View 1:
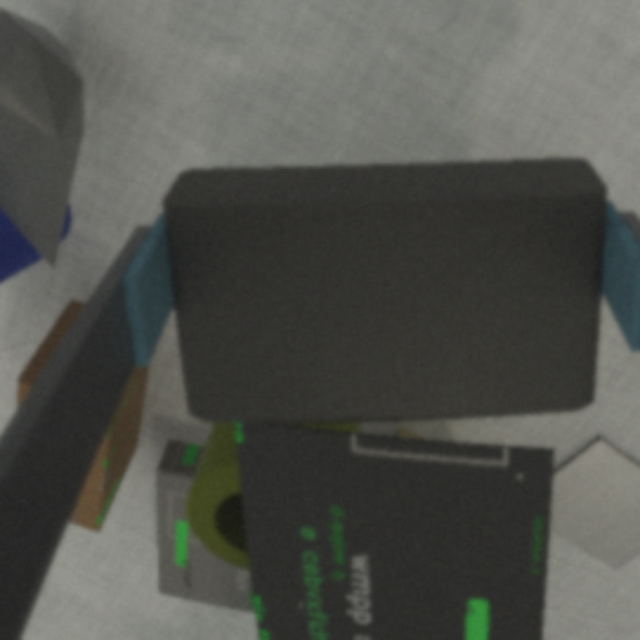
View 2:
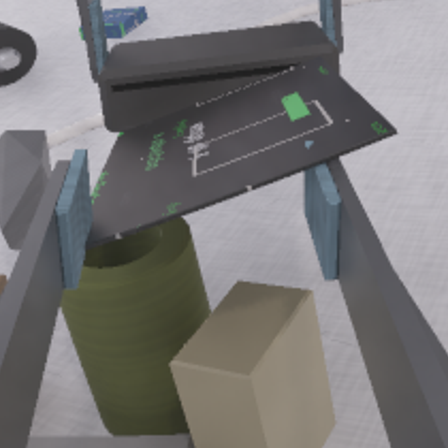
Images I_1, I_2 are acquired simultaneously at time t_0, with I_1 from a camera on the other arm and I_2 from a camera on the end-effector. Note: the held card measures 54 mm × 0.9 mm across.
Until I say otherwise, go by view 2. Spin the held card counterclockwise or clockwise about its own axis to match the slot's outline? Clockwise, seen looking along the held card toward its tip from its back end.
Clockwise

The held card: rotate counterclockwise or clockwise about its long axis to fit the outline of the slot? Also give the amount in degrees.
Clockwise, 14°

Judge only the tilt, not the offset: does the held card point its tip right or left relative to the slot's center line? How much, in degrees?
Right, 1°

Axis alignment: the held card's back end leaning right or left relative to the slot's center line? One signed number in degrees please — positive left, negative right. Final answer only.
1

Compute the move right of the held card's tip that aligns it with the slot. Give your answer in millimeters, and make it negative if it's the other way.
0

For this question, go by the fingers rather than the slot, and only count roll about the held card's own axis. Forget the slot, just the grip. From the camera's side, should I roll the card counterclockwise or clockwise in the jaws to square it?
clockwise

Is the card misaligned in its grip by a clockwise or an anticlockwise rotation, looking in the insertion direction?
Anticlockwise

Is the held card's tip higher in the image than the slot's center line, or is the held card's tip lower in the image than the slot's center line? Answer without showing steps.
Lower

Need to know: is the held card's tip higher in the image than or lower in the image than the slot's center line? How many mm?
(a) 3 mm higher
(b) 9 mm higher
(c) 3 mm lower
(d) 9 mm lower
c

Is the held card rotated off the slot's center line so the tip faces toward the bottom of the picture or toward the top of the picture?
Down

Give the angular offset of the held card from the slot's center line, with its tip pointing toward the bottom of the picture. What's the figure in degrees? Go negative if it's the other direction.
5
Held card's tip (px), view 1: x=388, y=436
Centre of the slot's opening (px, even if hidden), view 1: x=387, y=412
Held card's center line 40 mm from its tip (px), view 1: x=393, y=620
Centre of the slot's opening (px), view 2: x=217, y=76
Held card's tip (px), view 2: x=219, y=96
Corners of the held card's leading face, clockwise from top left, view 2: x=124, y=130, x=314, y=58, x=315, y=61, x=125, y=134
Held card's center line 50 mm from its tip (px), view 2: x=224, y=142
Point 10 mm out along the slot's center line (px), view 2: x=218, y=86
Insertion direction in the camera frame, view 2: [-0.01, -0.17, 0.99]
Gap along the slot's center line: 7 mm
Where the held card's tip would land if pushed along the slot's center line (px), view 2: x=218, y=89
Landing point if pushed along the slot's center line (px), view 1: x=387, y=400

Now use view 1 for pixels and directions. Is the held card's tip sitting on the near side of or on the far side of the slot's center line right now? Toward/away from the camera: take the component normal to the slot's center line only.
Far side

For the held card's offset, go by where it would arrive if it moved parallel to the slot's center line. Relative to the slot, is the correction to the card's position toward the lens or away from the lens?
Toward the lens

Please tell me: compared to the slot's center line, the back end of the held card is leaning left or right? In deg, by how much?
0°

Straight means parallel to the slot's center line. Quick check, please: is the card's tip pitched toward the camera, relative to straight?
No

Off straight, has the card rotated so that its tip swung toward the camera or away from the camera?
Away from the camera
